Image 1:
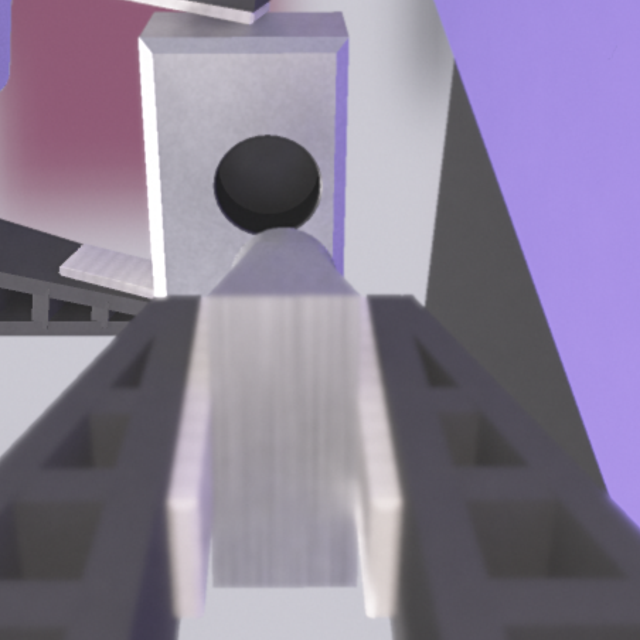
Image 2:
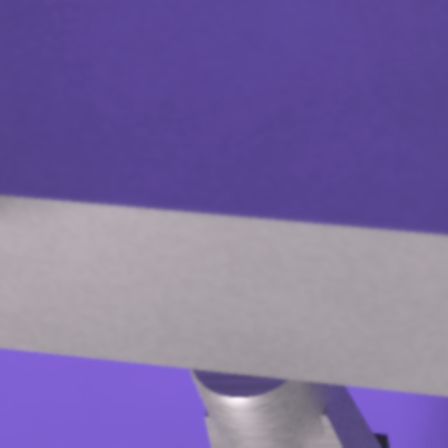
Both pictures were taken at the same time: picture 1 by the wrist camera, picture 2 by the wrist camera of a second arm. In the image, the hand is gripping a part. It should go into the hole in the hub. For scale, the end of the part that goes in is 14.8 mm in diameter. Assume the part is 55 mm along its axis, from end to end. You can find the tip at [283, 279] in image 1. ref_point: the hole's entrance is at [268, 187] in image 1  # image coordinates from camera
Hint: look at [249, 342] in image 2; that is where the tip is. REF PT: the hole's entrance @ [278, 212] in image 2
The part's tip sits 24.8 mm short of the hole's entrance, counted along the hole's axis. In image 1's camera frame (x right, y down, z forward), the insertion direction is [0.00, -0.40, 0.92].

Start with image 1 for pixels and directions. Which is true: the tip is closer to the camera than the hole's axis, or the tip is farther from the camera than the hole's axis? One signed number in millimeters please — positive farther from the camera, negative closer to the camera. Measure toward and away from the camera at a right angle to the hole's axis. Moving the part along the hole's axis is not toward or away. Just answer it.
4.0

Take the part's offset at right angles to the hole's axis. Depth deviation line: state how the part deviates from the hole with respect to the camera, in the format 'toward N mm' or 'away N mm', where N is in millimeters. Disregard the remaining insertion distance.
away 4.0 mm

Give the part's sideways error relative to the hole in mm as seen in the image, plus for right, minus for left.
+2.5 mm

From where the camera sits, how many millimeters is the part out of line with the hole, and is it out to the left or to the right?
2.5 mm, to the right

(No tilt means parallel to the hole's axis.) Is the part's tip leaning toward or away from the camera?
It's leaning away from the camera.
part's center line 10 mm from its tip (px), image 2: [270, 395]
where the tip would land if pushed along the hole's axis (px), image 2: [241, 189]
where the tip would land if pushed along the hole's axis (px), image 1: [283, 210]
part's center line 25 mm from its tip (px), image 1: [283, 334]
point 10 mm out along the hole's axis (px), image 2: [280, 278]
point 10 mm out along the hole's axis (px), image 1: [267, 211]
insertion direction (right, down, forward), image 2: [-0.04, -0.81, -0.59]
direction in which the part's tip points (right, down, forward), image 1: [0.00, -0.19, 0.98]

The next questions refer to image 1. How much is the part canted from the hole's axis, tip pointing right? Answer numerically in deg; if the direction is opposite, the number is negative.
0

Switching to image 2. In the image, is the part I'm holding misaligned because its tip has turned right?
No

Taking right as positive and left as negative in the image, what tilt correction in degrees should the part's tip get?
12°
